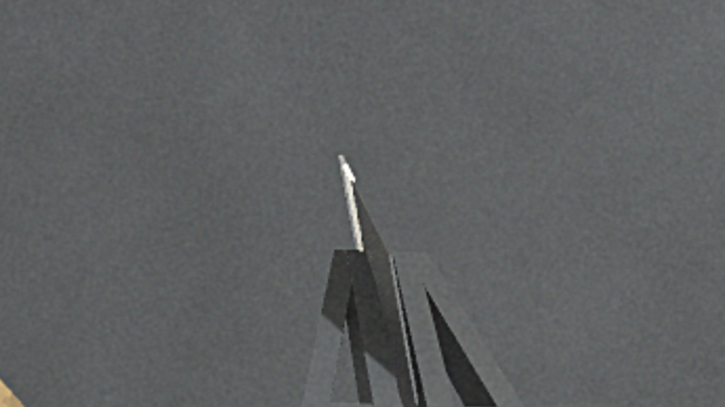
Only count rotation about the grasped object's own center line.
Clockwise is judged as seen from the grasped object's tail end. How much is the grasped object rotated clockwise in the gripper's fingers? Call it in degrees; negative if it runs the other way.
-14.6

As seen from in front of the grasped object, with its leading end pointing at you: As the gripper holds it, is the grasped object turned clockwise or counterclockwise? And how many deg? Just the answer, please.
Clockwise, 14.6°

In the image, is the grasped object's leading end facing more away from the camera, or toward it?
Away

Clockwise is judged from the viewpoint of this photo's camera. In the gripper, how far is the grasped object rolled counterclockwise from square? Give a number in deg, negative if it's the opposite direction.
+14.6
